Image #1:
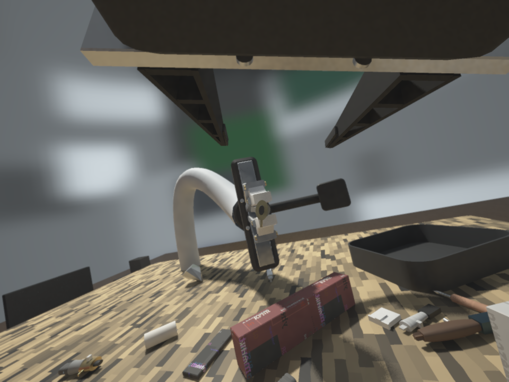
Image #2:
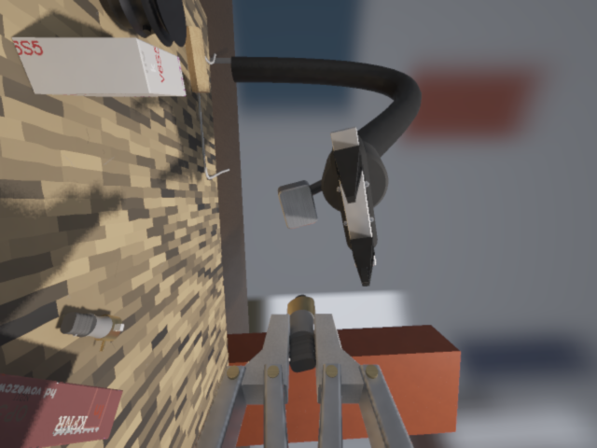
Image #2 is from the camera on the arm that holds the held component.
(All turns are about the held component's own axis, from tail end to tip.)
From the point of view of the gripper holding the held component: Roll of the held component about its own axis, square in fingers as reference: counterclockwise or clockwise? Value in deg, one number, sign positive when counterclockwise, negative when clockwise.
16
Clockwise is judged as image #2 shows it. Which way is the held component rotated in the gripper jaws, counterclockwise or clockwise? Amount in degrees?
16° counterclockwise
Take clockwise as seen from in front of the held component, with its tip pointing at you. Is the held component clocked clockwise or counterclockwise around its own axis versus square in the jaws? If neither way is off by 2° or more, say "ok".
Clockwise
